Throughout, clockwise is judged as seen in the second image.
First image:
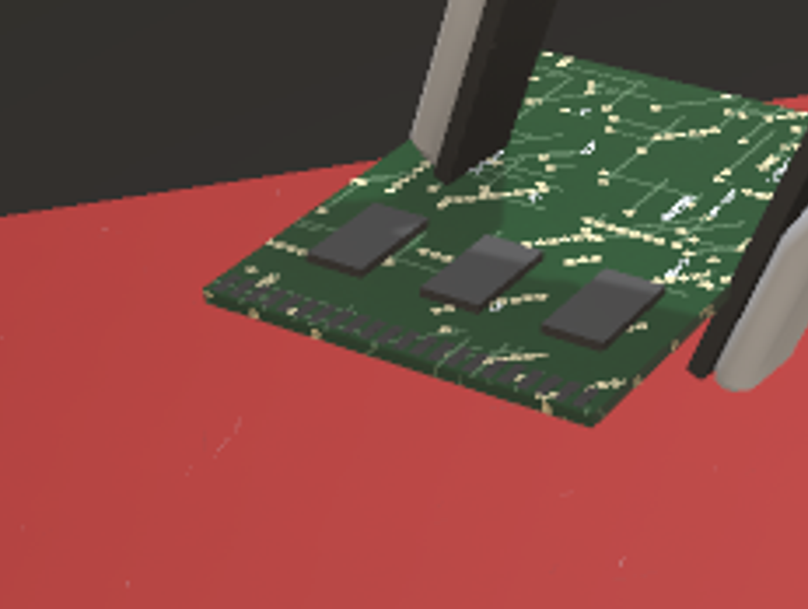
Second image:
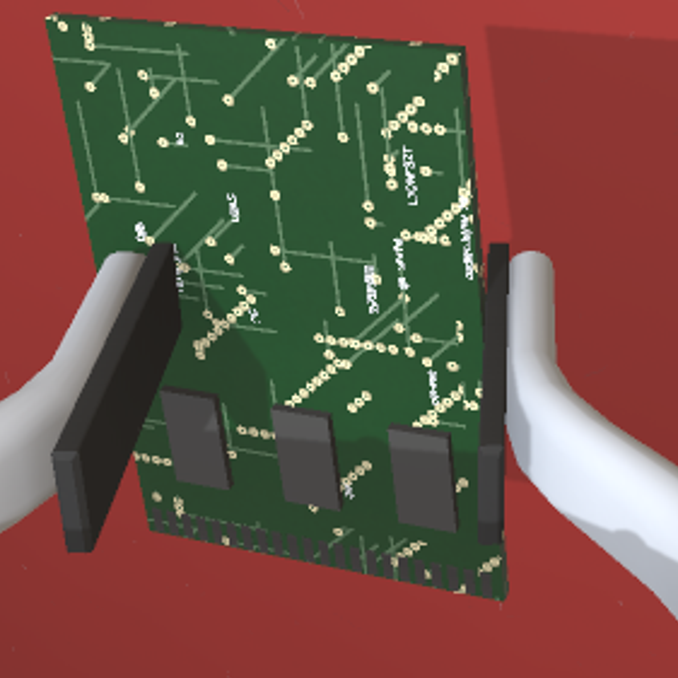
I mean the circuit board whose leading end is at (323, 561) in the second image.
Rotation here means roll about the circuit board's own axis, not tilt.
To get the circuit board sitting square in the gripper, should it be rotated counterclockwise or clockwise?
counterclockwise
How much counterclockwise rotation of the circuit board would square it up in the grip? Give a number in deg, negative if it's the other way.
+19
